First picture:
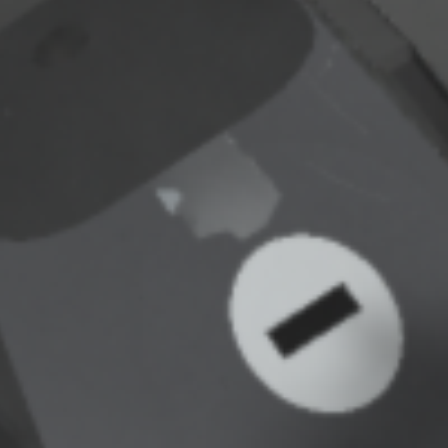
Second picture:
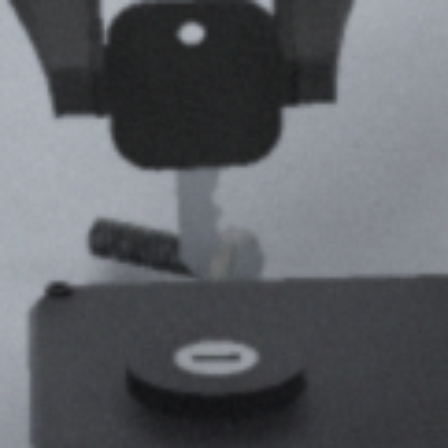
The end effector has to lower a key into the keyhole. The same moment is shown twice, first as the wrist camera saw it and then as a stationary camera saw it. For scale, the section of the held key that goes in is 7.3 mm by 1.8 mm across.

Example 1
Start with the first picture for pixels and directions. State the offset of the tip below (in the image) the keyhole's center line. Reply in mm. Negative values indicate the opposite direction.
-3
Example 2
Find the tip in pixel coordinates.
[246, 222]
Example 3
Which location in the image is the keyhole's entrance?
[313, 320]
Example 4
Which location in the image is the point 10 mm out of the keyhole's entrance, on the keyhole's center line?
[273, 286]
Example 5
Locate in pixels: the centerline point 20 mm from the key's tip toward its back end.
[157, 134]
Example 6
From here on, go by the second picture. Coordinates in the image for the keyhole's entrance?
[216, 358]
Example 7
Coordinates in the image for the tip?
[203, 273]
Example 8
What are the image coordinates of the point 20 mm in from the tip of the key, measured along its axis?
[197, 154]
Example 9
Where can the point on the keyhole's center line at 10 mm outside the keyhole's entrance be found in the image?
[215, 300]
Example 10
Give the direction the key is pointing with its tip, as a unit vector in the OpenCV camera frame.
[0.01, 0.90, 0.43]
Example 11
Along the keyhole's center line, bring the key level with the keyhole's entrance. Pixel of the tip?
[205, 364]
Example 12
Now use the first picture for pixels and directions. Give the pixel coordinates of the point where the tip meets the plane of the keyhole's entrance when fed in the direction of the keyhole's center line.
[311, 279]
